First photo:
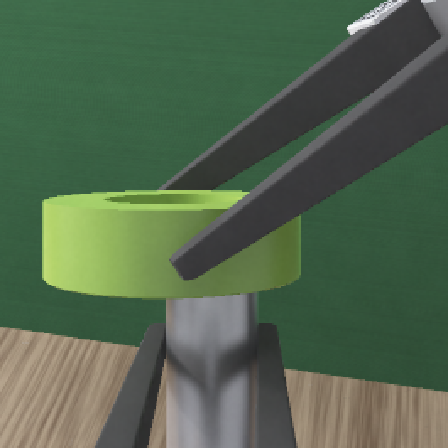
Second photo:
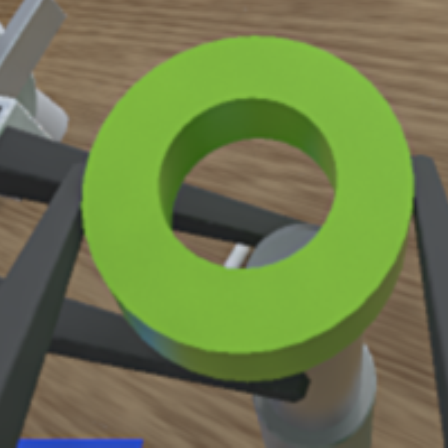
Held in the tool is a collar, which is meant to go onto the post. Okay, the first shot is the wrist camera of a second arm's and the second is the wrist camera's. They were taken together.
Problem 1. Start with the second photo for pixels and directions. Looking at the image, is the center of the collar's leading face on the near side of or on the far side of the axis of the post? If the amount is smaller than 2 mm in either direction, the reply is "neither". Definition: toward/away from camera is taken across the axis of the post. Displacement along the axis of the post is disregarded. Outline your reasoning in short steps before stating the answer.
The second photo: leading end at (254, 216), post at (304, 279)
The first photo: leading end at (173, 273), post at (211, 267)
Let g be the gap along the axis, d the offset away from the second photo's camera, and s the offset to the right in the second photo
s ≈ -7.5 mm
In the second photo it looks 12.0 mm out along the axis: 0.33 g + 0.94 d + 0.05 s = 12.0
In the first photo it looks -1.2 mm out along the axis: 0.99 g - 0.07 d + 0.15 s = -1.2
Solving: g = 0.8 mm, d = 12.9 mm
=> far side
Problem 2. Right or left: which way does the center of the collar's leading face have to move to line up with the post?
right
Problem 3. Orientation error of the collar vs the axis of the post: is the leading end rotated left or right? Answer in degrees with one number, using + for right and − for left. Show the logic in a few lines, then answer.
Leading end at (254, 216)
10 mm back along its center line: (250, 194)
If it were straight, that would be at (250, 194)
The difference has a component of 0.2 px left
At about 5.56 px/mm, that's 0.2 / 5.56 = 0.0 mm
Its tail end leans asin(0.0 / 10) = 0° that way
=> 0
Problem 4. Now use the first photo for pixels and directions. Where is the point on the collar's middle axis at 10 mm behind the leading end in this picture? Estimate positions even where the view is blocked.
(173, 229)
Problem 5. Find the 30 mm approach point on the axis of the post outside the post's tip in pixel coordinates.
(209, 144)
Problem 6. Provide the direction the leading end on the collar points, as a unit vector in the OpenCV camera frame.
[0.00, 1.00, -0.02]
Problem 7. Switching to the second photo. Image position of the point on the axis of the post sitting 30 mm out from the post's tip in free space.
(298, 213)
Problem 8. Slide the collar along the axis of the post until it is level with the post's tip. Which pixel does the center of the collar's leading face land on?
(254, 218)
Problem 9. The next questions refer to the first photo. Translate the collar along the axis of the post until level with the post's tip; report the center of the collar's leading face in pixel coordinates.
(173, 276)
